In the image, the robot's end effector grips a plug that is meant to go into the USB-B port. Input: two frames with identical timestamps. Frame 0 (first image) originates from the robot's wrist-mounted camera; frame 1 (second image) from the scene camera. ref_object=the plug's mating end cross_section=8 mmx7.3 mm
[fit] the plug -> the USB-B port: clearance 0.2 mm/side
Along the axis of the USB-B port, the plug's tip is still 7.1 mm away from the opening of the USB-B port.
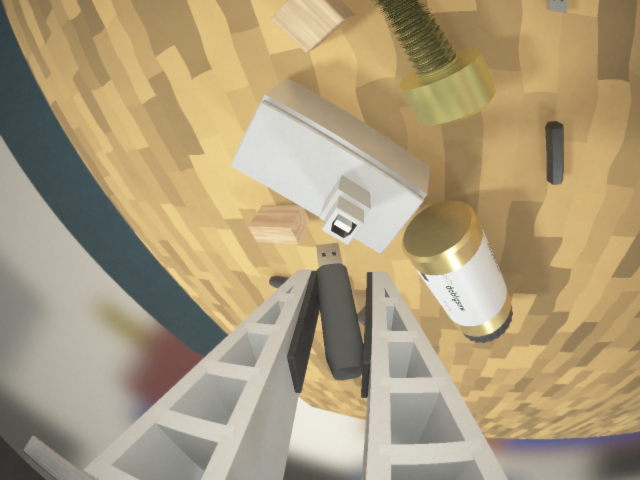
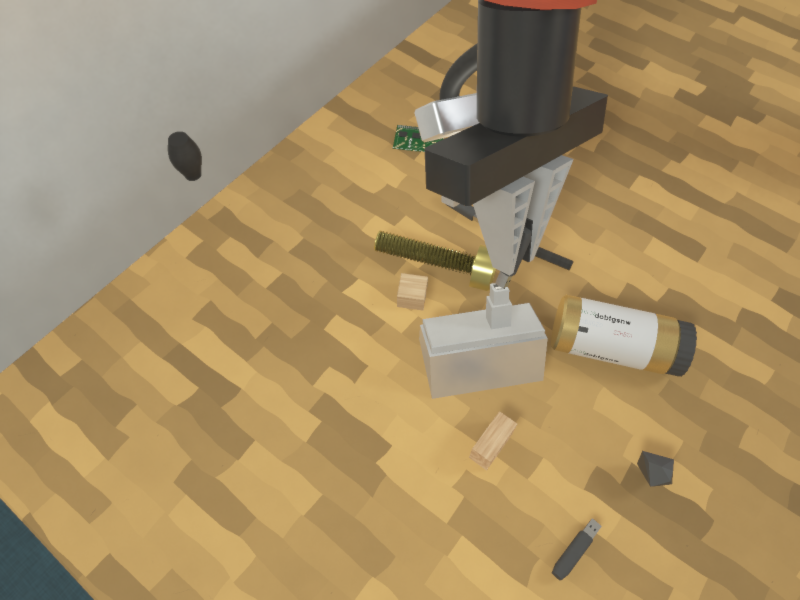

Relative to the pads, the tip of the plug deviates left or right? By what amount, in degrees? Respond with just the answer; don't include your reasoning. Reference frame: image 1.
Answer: left, 13°
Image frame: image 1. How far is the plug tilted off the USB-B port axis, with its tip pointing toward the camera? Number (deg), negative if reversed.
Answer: +10
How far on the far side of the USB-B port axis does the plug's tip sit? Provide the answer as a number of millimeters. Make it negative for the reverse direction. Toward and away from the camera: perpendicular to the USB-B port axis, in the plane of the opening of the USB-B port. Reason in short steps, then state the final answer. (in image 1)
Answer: Image 1: tip at (327, 250), USB-B port at (342, 227)
Image 2: tip at (501, 284), USB-B port at (499, 286)
Let g be the gap along the axis, d the offset away from image 1's camera, and s the offset to the right in image 1
s ≈ -3.7 mm
In image 1 it looks 9.4 mm out along the axis: 0.44 g + 0.9 d + 0.03 s = 9.4
In image 2 it looks 1.3 mm out along the axis: 0.82 g - 0.44 d + 0.37 s = 1.3
Solving: g = 7.1 mm, d = 7.1 mm
Answer: +7.1
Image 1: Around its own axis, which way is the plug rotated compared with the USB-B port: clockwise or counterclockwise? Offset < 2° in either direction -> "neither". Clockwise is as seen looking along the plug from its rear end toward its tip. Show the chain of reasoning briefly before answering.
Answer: Across its tip, its midline runs from (316, 252) to (338, 249)
Matched to the USB-B port, that would run from (318, 247) to (336, 254)
So it's rolled about 34° counterclockwise
Answer: counterclockwise
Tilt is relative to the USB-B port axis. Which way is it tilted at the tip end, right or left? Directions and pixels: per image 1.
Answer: left
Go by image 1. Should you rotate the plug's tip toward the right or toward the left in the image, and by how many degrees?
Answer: Toward the right, 15°
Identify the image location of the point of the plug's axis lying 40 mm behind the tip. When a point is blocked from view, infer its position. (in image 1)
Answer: (343, 347)
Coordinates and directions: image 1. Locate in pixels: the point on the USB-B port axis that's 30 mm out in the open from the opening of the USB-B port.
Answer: (335, 272)
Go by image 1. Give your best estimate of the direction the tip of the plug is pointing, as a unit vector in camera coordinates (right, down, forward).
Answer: [-0.10, -0.64, 0.76]
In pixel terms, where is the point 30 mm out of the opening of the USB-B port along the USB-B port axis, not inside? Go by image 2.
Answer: (500, 252)
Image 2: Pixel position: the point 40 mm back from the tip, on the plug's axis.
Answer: (521, 240)
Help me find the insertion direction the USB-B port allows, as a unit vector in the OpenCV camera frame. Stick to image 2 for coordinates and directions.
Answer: [0.07, 0.80, 0.59]
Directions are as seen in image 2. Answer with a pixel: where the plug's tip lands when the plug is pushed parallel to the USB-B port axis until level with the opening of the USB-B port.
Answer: (501, 292)
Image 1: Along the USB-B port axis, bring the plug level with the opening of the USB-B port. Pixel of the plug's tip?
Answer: (329, 241)
